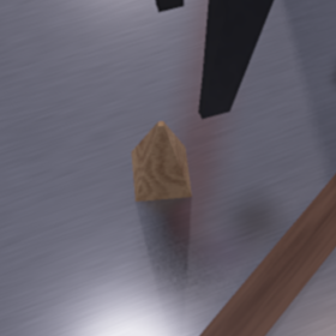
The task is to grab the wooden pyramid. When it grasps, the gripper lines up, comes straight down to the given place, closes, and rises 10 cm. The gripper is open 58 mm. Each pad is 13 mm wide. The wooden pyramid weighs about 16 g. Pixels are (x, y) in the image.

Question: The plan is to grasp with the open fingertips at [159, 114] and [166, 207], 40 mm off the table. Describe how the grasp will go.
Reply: It's held firmly, and lifts cleanly.
